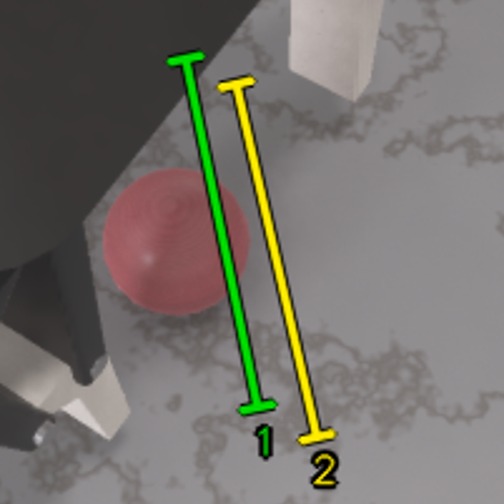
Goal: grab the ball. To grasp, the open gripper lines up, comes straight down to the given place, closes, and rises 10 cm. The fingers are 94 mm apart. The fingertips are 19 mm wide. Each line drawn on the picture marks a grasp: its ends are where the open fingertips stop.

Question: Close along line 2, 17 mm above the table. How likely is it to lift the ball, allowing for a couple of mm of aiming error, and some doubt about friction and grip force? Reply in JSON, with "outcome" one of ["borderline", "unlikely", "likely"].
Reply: {"outcome": "unlikely"}
